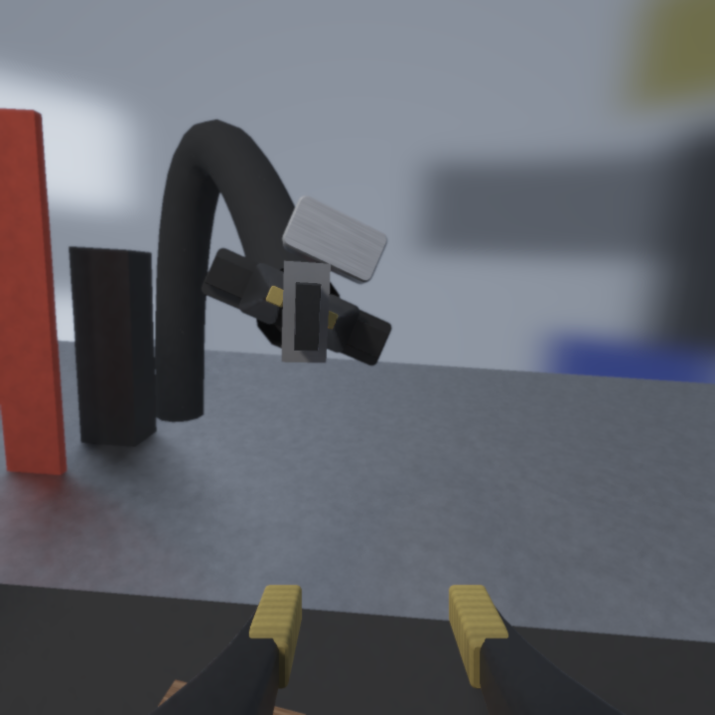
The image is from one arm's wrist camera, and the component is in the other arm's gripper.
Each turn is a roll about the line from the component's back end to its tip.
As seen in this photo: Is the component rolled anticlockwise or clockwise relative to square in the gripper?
anticlockwise
